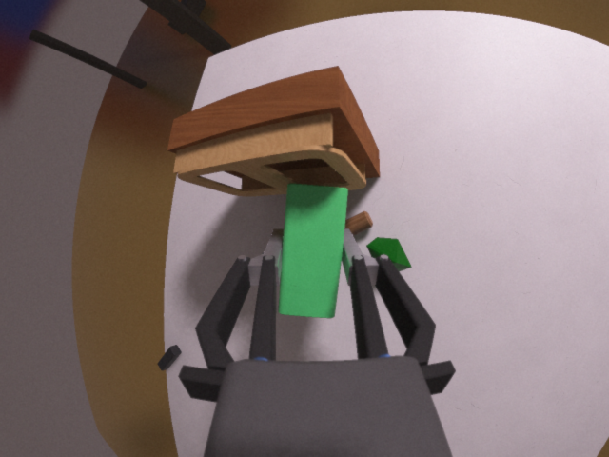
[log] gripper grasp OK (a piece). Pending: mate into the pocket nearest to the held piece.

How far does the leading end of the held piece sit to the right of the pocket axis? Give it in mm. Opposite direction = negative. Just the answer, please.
5.3
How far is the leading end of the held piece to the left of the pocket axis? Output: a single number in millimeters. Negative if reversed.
-5.3
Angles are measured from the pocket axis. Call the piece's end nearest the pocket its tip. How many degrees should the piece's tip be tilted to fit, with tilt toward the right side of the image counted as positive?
-3.0°
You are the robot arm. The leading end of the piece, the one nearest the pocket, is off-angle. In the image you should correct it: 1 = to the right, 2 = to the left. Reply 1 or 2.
2
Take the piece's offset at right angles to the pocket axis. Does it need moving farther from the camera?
No.
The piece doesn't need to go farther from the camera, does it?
No, it doesn't.
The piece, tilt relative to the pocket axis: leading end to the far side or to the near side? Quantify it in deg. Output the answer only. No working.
8.5° to the near side
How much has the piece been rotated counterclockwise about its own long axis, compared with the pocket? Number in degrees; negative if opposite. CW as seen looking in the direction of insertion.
-24.6
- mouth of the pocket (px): [309, 176]
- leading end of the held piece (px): [316, 189]
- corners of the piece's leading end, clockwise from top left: [288, 182], [347, 188], [336, 193], [293, 190]
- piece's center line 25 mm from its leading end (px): [313, 224]
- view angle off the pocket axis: 74.0°
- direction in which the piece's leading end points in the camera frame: [0.08, -0.99, -0.07]
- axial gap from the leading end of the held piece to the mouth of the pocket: 6.3 mm
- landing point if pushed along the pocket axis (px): [316, 180]
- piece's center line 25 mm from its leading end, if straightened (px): [315, 224]
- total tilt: 9.0°
